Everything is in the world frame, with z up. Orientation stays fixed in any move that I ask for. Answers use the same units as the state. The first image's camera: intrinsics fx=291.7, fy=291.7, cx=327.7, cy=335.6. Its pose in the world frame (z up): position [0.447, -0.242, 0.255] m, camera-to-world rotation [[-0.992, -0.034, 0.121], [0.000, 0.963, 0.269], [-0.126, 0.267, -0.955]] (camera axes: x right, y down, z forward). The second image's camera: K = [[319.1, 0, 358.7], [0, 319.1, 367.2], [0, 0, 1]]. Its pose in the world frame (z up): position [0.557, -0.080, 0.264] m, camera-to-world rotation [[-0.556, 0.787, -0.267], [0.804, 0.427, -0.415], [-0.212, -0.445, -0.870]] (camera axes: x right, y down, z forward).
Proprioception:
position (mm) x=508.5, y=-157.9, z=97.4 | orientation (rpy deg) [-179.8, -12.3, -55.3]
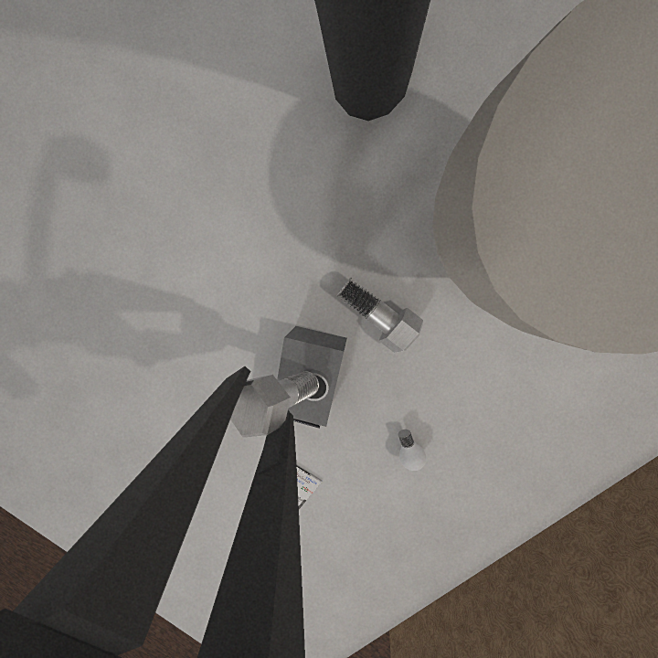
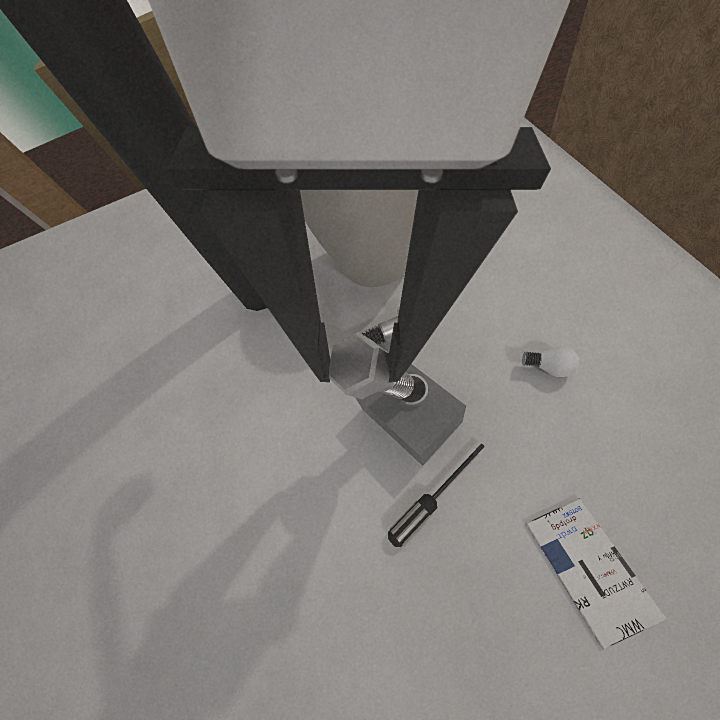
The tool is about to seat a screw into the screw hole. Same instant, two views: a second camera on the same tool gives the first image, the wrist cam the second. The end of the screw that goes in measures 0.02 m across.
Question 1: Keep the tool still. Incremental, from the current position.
x=0.0, y=0.0, z=0.0
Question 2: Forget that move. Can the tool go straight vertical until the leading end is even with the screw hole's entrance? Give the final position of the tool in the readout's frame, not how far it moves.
x=508.5, y=-157.9, z=91.8
